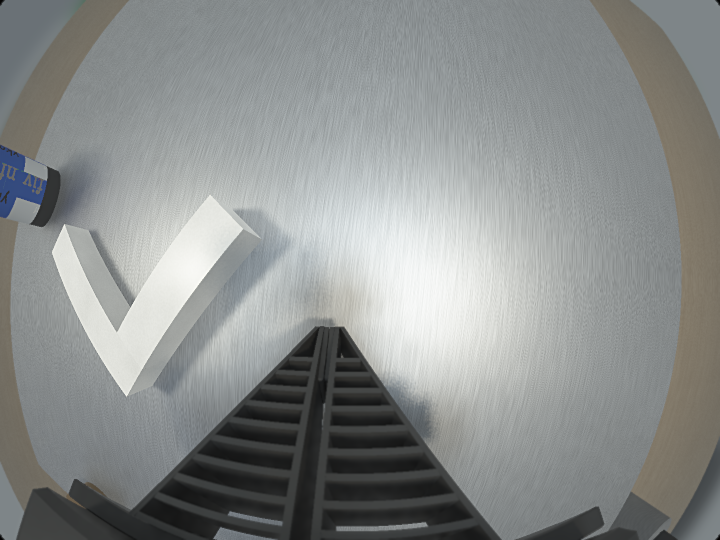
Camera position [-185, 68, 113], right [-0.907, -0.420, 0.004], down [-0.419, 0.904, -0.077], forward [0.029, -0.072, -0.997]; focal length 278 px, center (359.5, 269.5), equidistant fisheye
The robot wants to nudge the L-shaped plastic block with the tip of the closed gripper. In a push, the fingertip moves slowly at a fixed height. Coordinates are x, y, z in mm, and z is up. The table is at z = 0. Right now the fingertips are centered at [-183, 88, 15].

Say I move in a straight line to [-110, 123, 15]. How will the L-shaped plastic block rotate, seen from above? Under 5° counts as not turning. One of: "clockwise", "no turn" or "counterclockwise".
no turn

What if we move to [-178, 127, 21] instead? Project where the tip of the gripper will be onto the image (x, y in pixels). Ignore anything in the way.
[275, 426]

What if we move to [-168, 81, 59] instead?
[255, 313]
